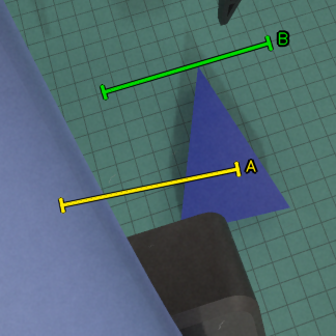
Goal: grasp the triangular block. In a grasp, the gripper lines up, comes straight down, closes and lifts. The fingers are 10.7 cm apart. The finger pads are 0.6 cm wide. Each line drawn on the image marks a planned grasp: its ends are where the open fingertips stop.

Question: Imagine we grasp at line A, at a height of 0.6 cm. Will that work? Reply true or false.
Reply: false
